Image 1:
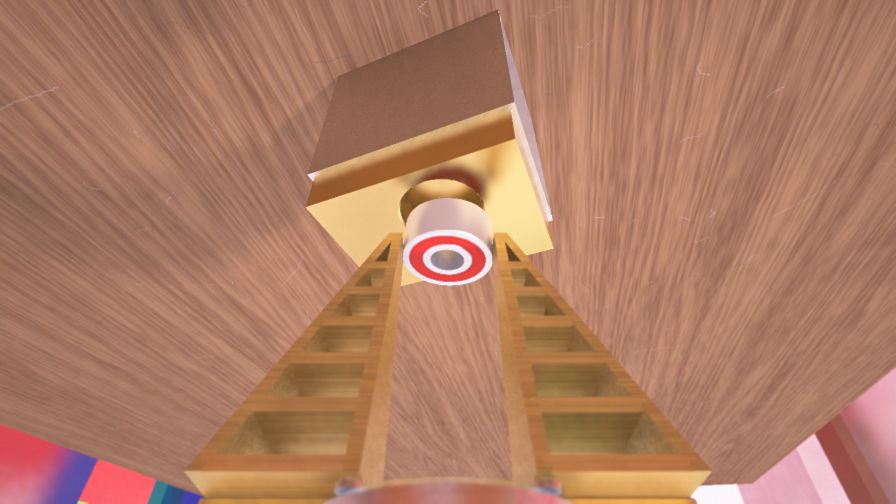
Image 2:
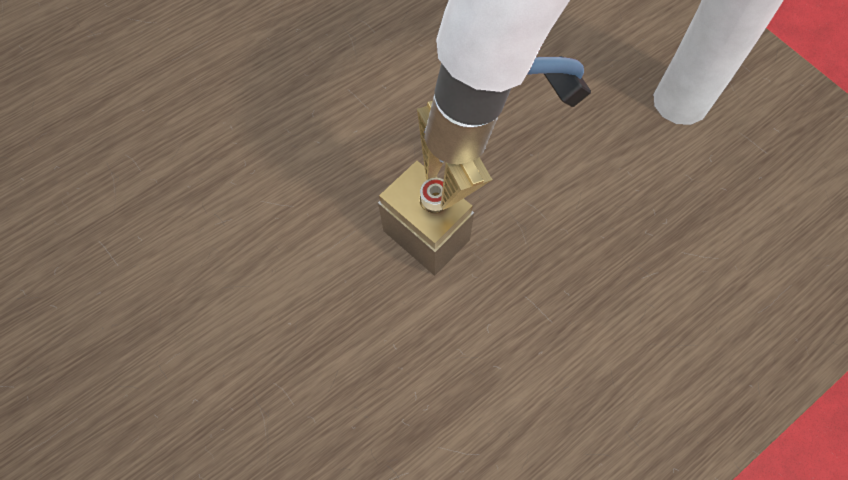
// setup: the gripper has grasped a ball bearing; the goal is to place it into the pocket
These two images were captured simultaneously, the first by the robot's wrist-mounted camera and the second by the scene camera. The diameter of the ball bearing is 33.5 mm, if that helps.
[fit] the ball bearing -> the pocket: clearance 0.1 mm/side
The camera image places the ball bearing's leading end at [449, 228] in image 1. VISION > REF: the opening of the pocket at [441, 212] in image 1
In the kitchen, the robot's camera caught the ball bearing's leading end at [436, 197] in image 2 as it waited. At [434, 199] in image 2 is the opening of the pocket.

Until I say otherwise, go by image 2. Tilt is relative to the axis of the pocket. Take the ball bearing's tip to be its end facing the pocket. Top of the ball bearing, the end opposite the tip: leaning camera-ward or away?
Away

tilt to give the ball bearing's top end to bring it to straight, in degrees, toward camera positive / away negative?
+2°

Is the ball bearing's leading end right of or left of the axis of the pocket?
right

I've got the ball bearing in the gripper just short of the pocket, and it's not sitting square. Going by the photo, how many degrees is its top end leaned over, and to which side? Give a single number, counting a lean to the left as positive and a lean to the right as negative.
3°

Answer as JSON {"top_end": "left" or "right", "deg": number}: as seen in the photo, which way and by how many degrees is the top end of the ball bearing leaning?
{"top_end": "left", "deg": 3}

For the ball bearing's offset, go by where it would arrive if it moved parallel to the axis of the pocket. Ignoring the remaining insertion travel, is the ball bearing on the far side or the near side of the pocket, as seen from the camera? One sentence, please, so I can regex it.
It is on the near side.
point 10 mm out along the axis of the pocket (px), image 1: [441, 230]
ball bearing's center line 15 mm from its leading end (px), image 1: [447, 259]
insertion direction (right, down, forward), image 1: [0.00, -0.76, 0.65]
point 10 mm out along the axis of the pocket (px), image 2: [434, 195]
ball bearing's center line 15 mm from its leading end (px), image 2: [435, 190]
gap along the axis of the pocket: 9.5 mm
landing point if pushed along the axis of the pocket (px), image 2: [436, 201]
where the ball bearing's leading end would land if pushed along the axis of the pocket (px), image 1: [449, 211]

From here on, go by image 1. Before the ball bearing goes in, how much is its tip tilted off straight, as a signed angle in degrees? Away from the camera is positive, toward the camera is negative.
-2°

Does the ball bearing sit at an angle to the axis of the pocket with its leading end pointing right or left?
right

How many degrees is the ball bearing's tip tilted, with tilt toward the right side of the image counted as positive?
3°
